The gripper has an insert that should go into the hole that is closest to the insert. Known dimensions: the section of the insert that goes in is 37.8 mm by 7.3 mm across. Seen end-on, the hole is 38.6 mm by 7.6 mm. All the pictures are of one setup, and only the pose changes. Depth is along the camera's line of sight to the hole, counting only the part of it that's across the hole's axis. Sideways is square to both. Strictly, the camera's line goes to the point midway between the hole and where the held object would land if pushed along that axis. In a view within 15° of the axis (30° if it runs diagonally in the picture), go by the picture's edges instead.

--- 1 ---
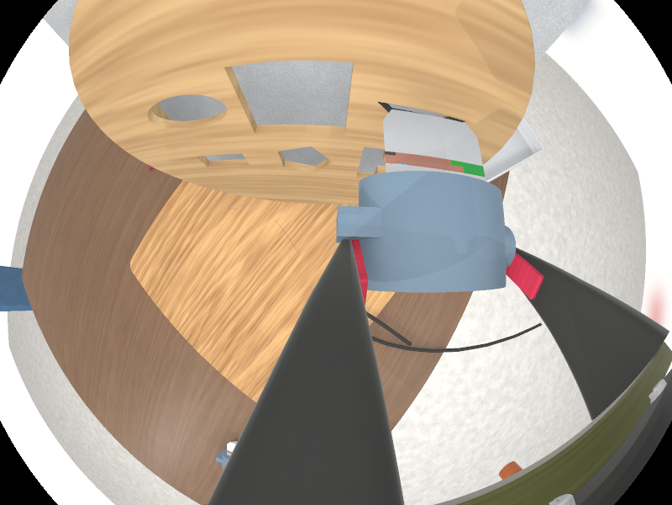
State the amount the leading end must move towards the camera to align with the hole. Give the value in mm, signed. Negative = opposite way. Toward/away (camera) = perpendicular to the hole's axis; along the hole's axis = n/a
-4.2

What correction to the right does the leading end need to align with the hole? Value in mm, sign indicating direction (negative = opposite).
-2.4

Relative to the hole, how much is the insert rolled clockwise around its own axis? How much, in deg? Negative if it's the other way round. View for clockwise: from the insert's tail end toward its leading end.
-1

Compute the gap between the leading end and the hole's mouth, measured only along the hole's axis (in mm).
5.7

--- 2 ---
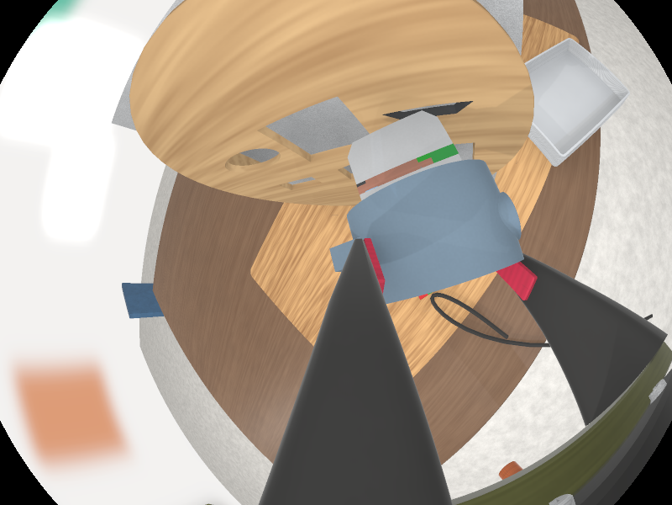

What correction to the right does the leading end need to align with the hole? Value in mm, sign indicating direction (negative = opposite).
+17.0

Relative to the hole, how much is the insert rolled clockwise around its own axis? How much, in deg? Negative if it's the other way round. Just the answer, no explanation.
+1

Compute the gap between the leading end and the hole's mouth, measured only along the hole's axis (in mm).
9.1

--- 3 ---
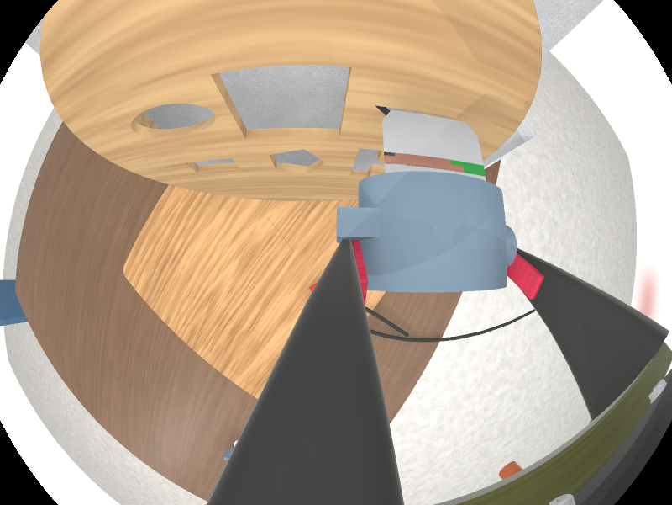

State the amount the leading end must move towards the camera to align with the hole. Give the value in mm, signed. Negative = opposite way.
-2.3

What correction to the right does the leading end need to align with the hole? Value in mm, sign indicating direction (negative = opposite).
-3.1

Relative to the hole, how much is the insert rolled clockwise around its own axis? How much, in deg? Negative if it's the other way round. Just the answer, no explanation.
-4

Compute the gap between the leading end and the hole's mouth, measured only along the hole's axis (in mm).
2.3

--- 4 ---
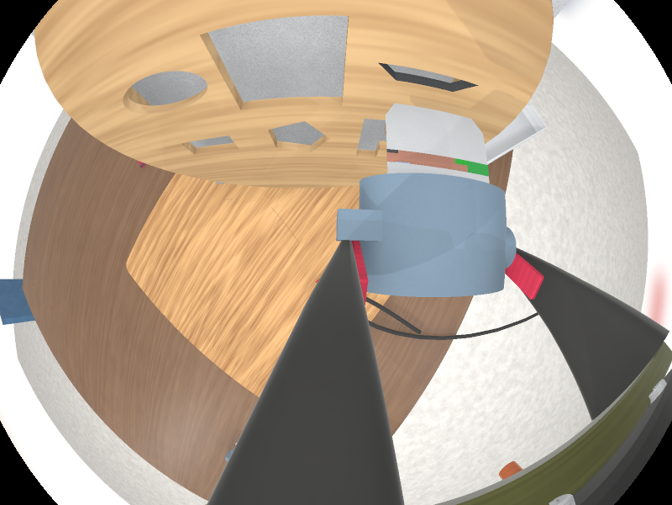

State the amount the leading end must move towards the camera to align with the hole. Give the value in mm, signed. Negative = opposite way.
+7.8

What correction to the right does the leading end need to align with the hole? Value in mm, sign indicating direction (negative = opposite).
+1.6

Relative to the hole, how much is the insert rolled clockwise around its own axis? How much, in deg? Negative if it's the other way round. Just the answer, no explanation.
0

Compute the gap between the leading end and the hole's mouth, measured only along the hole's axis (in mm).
10.9

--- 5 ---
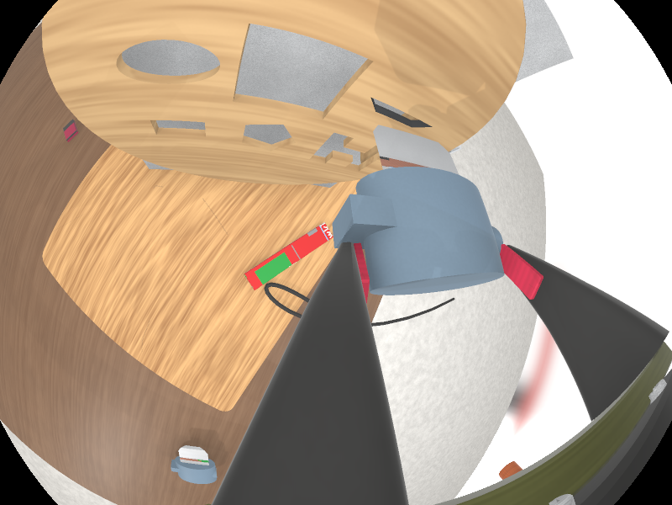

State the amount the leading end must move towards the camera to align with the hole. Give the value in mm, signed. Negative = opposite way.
-6.4

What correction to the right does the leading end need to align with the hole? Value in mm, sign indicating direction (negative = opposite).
-2.2

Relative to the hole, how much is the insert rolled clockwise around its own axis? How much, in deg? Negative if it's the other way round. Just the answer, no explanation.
-10

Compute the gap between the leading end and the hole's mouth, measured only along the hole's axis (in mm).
16.8

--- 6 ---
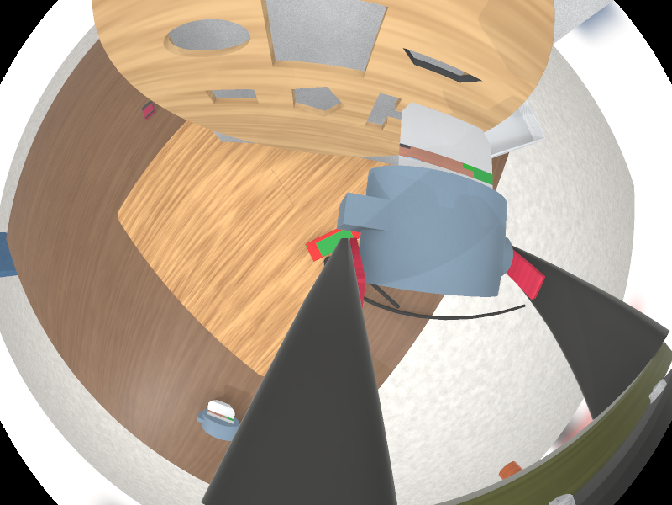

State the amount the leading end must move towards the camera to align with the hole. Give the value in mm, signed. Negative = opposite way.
0.0

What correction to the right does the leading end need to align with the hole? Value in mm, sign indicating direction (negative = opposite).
0.0

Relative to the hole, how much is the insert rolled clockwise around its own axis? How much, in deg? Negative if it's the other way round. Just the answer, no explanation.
0

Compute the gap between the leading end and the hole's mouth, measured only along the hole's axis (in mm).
28.2

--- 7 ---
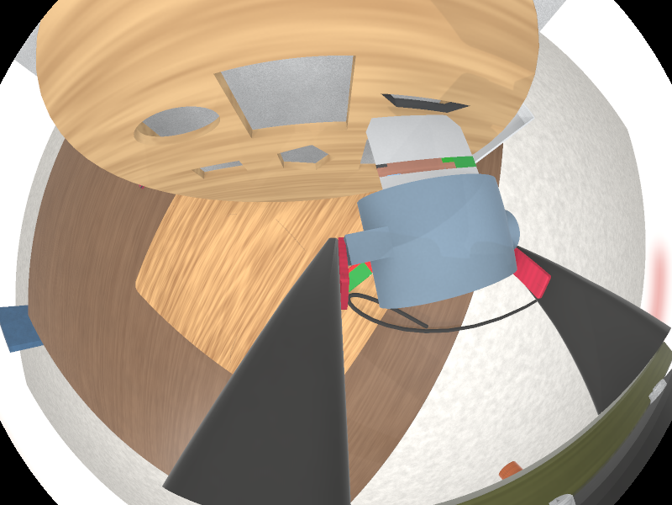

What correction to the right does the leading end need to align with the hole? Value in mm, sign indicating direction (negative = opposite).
+8.1

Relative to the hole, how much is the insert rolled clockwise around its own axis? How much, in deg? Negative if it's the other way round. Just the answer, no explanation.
0

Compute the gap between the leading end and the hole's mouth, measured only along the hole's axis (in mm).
8.6

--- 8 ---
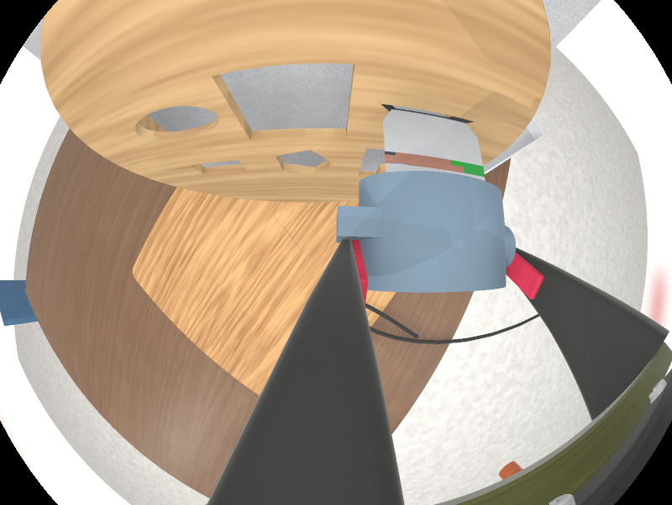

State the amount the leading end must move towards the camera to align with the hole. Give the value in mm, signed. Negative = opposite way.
0.0

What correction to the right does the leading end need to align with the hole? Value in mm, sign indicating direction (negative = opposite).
0.0

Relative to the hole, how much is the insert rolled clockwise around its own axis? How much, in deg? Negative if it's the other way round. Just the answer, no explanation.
0

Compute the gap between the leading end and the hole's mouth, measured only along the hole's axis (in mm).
1.3
